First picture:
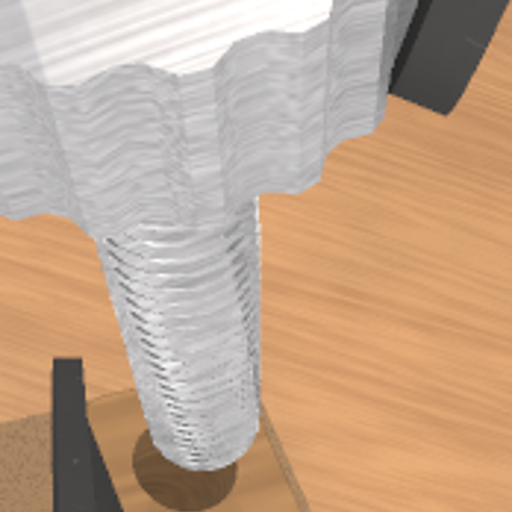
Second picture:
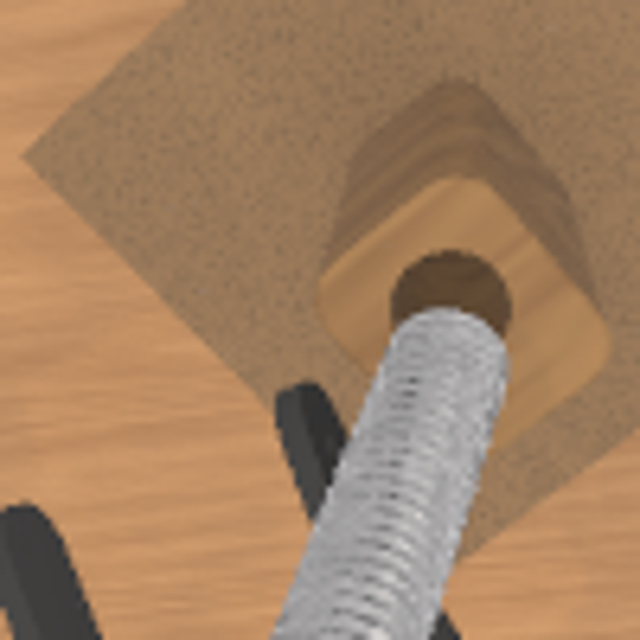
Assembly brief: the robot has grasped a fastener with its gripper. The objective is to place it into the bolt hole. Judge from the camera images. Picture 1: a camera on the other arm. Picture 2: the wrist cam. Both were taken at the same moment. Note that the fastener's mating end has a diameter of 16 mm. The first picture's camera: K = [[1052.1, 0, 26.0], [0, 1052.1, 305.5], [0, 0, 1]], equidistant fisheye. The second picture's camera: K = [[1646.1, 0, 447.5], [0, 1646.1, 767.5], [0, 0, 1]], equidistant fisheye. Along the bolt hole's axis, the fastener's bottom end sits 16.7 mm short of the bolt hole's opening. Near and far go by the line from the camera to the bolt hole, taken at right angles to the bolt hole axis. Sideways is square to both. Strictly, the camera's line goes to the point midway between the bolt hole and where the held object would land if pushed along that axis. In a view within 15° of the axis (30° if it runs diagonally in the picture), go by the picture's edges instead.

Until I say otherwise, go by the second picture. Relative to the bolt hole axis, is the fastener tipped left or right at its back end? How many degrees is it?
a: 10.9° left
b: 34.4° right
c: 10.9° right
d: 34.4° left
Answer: a

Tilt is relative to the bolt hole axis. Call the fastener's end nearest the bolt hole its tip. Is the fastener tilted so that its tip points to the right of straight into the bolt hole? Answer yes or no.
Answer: yes

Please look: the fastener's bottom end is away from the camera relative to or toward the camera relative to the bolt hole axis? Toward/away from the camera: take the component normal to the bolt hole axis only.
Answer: Away

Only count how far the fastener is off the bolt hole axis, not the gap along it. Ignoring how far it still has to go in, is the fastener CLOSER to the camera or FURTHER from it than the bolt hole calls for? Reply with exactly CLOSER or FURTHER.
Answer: FURTHER

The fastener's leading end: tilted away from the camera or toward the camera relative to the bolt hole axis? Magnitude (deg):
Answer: Toward, 13.4°
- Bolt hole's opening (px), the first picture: (185, 463)
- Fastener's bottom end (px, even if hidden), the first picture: (204, 419)
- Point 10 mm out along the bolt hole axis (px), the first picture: (198, 432)
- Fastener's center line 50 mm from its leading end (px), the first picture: (178, 238)
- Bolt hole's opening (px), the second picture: (450, 308)
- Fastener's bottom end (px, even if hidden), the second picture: (449, 359)
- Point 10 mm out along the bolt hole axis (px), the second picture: (450, 331)
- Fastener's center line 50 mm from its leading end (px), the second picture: (359, 615)
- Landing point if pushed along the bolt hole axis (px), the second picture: (449, 320)
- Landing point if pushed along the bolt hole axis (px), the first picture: (181, 471)

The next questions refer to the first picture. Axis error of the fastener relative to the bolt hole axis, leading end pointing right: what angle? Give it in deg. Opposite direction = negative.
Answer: 10.4

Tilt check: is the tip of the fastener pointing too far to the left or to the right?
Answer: right

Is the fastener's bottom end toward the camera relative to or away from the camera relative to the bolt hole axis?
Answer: Toward

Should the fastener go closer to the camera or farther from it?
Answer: Farther
